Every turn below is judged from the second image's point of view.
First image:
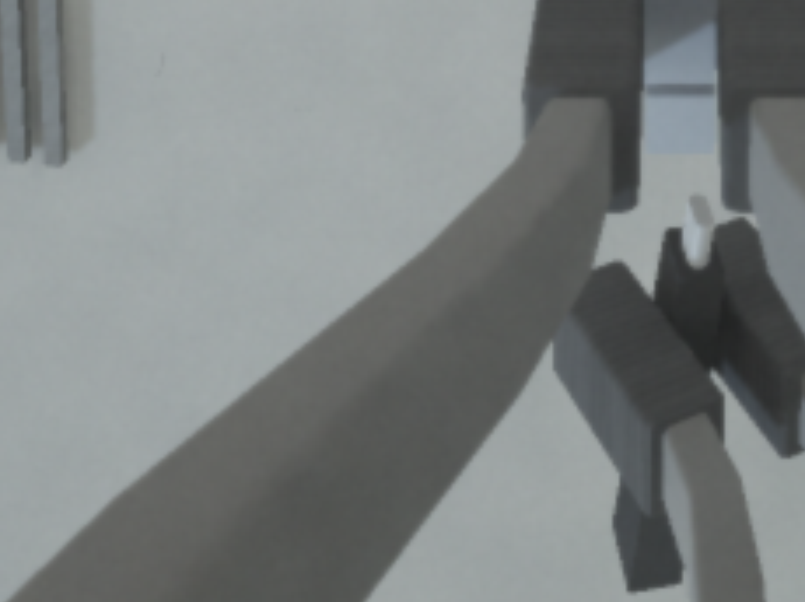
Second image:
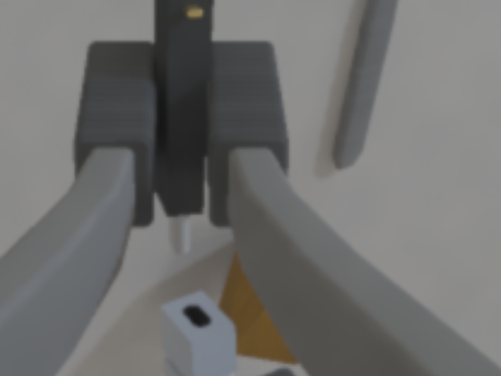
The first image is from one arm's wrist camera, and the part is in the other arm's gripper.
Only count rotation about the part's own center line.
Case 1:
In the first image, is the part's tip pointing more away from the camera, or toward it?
Toward
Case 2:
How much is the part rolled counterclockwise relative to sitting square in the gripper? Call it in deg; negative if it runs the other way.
14
